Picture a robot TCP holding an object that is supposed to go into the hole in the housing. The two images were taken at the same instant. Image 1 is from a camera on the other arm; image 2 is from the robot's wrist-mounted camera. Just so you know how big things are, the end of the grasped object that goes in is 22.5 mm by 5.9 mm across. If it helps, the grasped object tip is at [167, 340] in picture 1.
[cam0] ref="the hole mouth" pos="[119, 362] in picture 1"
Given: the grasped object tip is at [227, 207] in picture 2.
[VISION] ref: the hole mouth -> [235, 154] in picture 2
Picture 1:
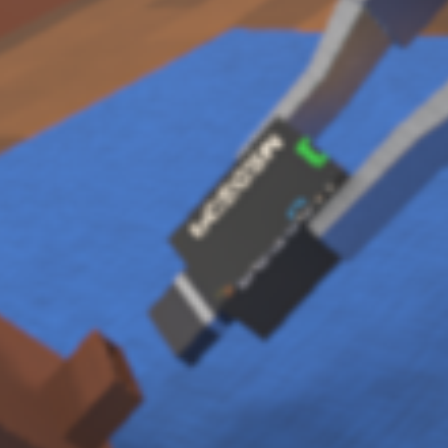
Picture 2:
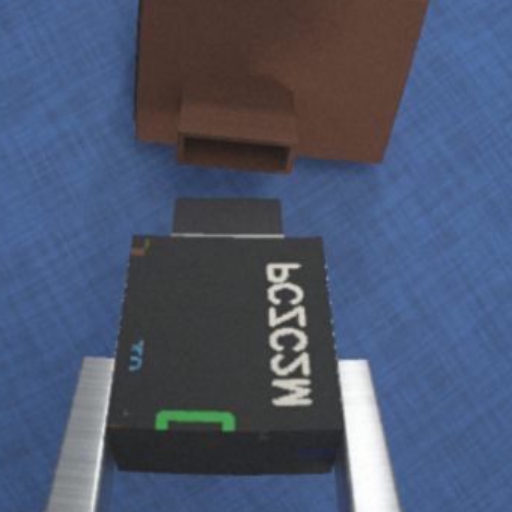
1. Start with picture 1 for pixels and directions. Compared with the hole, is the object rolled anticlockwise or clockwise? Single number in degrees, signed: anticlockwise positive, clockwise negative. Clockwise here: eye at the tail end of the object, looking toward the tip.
6

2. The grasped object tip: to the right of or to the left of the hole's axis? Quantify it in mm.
5.1 mm right

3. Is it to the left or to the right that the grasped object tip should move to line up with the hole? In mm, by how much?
5.1 mm left

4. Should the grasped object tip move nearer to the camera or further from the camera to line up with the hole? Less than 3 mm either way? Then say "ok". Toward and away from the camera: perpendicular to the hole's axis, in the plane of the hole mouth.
ok

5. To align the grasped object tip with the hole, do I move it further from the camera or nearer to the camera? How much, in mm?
1.7 mm nearer
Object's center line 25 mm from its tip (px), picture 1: [236, 265]
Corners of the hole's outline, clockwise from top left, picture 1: [99, 333], [120, 347], [140, 393], [119, 378]
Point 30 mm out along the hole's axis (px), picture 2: [233, 252]
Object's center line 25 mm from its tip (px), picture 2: [226, 298]
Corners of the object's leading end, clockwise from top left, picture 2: [177, 197], [277, 198], [276, 216], [178, 215]
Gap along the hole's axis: 12.0 mm
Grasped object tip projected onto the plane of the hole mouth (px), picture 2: [228, 171]
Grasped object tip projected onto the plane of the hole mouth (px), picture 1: [136, 375]
